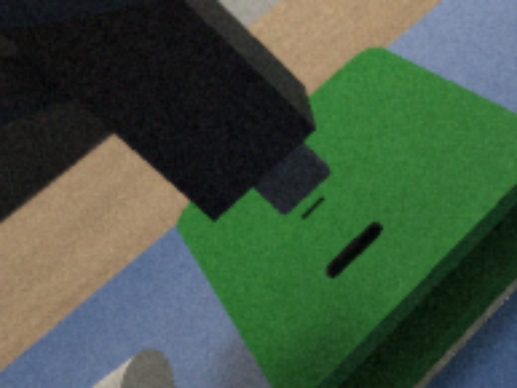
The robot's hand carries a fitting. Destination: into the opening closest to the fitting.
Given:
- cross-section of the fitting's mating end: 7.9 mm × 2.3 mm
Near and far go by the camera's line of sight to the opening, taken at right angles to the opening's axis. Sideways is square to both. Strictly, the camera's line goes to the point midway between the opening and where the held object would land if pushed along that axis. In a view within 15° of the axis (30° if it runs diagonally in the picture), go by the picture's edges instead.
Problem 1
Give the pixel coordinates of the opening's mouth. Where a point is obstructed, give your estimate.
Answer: (354, 249)
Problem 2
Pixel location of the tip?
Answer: (307, 191)
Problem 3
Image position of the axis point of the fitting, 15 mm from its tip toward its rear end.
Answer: (220, 110)
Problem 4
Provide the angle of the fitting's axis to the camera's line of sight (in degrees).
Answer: 68
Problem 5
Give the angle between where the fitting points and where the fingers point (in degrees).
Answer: 65
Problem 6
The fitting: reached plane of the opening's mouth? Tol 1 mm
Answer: no
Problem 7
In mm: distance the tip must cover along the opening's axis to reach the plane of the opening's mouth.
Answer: 12 mm
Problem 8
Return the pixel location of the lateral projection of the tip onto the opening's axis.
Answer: (302, 188)
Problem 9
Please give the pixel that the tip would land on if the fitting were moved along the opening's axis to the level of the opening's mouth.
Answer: (359, 253)
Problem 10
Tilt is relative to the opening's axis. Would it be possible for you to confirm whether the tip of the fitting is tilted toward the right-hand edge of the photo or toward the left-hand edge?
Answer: It is tilted toward the right-hand edge.
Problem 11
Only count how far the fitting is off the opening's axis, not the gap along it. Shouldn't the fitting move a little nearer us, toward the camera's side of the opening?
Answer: No
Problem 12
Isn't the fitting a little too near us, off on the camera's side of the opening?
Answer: Yes
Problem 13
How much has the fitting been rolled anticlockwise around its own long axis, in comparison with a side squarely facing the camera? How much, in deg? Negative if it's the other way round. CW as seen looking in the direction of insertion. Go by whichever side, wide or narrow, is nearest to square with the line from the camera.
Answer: -14
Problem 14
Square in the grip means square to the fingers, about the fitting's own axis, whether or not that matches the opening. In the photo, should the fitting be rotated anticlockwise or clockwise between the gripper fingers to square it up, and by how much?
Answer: It should be rotated 18° clockwise between the fingers.
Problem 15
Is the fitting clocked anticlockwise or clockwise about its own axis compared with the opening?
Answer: clockwise
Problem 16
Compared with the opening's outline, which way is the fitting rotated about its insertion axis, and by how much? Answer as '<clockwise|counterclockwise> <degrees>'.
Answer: clockwise 14
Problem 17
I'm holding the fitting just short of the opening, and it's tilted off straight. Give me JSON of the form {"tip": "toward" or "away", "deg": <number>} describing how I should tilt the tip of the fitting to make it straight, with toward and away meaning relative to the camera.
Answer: {"tip": "away", "deg": 6}
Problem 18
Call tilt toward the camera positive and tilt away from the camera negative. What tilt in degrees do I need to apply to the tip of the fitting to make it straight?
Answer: -6°
